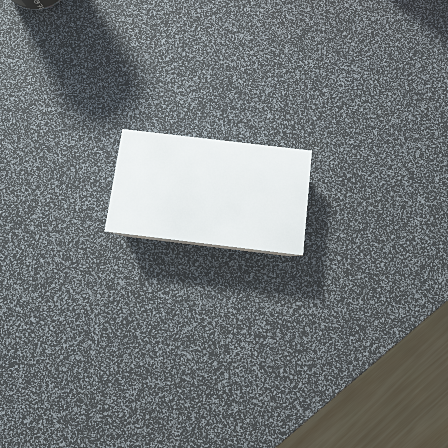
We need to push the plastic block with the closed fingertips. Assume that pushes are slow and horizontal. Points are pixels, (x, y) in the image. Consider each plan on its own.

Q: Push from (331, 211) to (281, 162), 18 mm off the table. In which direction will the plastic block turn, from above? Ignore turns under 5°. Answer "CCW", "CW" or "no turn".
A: CCW

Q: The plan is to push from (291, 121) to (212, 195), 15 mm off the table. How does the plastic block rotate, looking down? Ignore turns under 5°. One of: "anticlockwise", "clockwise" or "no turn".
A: clockwise

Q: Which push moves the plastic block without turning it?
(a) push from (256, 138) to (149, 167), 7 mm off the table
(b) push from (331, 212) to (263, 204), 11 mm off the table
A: (b)
